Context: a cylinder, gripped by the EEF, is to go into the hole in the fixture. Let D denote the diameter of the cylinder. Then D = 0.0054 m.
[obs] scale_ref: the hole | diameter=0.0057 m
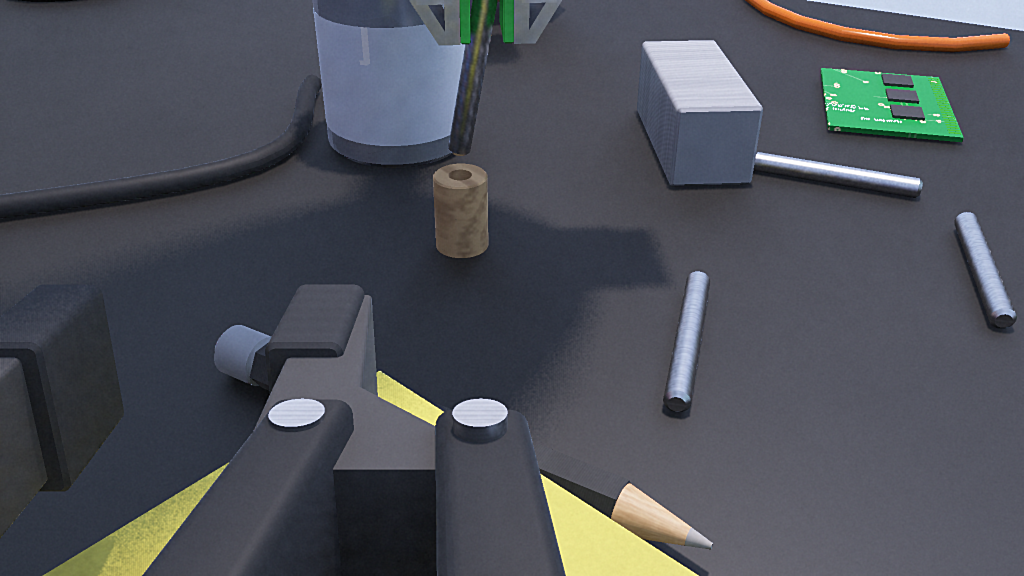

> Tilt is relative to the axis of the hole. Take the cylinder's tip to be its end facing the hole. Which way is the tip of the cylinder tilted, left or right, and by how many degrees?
Left, 11 degrees

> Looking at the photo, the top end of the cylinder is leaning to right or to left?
right

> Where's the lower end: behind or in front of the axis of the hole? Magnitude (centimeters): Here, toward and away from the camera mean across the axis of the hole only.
0.47 cm behind

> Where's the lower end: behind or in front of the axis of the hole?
behind
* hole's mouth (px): (460, 174)
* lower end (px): (458, 152)
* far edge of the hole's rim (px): (460, 169)
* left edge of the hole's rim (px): (448, 175)
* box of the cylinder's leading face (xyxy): [451, 149, 465, 156]
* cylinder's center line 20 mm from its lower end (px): (472, 74)
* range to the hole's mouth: 22.7 cm
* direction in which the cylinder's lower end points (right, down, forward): [-0.19, 0.83, 0.53]
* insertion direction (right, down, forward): [0.00, 0.83, 0.55]
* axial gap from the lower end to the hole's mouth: 0.36 cm
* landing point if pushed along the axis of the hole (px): (459, 166)
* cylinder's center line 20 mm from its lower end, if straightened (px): (456, 73)
